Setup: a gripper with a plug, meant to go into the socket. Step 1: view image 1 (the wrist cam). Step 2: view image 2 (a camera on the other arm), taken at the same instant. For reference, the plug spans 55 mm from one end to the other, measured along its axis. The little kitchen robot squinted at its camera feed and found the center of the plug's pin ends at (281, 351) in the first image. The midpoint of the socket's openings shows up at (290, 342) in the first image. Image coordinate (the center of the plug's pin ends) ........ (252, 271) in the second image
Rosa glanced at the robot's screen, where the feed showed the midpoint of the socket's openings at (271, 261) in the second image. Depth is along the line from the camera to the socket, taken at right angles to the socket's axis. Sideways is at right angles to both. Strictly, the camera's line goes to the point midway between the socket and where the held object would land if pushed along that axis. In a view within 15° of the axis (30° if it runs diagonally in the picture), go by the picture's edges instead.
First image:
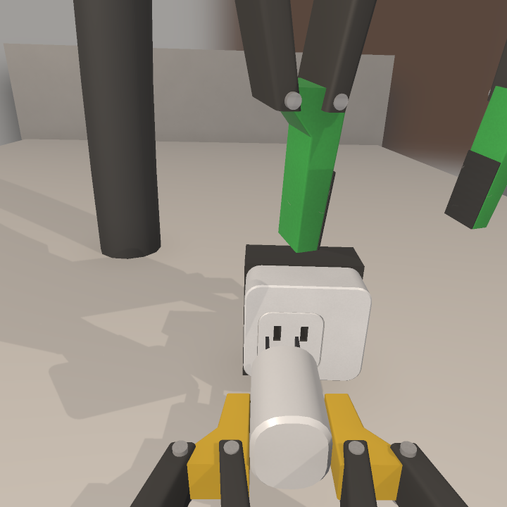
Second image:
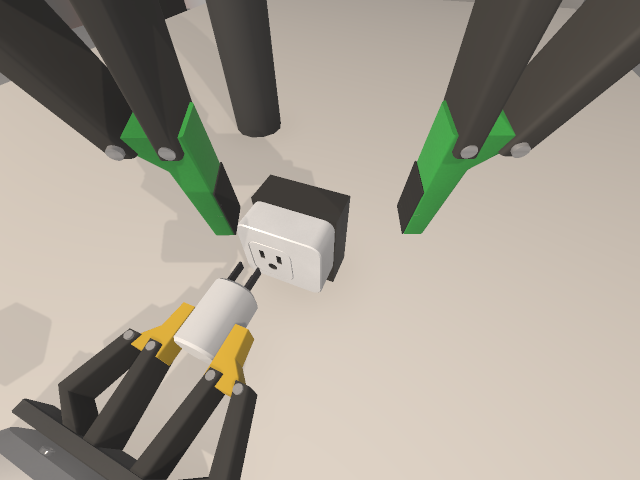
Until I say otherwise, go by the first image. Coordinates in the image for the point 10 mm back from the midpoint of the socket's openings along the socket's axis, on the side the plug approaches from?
(291, 355)
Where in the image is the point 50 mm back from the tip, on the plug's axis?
(289, 444)
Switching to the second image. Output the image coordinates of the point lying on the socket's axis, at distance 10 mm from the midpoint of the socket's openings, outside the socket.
(264, 273)
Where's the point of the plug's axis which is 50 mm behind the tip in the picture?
(203, 345)
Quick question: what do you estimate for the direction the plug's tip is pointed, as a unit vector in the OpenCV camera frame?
[0.38, -0.72, 0.58]
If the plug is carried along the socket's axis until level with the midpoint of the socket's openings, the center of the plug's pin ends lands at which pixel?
(263, 255)
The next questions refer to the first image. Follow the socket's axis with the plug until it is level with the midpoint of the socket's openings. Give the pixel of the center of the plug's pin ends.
(279, 333)
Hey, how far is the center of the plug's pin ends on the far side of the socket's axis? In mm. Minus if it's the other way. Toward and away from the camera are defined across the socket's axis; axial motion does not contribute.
-5.7
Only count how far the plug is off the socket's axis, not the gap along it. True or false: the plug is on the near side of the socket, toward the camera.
True
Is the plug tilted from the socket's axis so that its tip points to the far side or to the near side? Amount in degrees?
0°
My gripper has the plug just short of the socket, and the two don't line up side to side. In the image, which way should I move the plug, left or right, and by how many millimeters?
Right, 4.3 mm
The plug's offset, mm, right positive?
-4.3 mm
